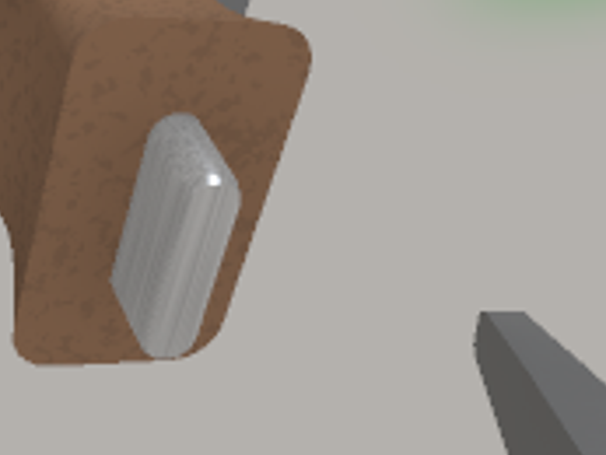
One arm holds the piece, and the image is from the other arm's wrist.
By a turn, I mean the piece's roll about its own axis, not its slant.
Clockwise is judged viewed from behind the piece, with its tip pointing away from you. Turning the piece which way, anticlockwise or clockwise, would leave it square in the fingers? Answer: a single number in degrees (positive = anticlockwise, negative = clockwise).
29
